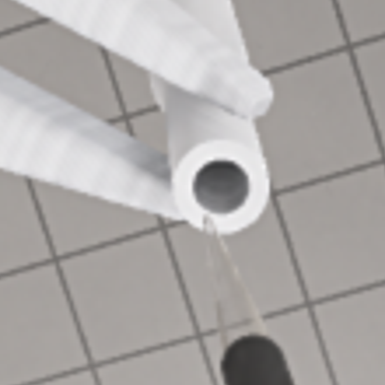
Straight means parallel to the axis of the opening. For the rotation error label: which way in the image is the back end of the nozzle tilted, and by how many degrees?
Right, 3°
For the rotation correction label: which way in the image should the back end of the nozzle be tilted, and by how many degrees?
Left, 3°
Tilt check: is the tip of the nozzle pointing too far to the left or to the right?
left
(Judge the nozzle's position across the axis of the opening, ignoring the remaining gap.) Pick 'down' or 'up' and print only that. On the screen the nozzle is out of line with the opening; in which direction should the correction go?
down
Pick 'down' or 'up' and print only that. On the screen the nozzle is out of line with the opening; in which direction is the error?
up
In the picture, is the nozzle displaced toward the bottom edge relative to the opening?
No
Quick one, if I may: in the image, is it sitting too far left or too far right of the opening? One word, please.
left
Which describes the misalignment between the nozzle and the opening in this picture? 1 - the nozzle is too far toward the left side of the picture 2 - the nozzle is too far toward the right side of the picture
1
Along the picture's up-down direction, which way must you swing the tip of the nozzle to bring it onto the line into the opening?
Downward
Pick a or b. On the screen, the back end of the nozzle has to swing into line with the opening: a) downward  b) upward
b
